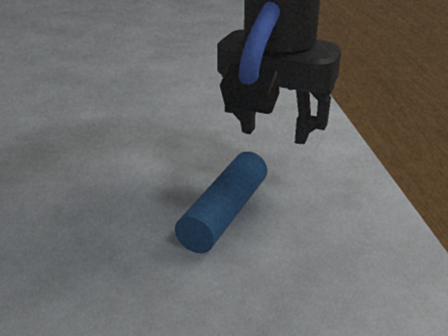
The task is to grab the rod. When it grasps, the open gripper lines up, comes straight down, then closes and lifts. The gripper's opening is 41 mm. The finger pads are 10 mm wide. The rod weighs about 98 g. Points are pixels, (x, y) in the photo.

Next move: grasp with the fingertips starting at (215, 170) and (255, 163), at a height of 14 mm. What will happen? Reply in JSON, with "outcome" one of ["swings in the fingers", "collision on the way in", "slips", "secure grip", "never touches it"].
{"outcome": "slips"}
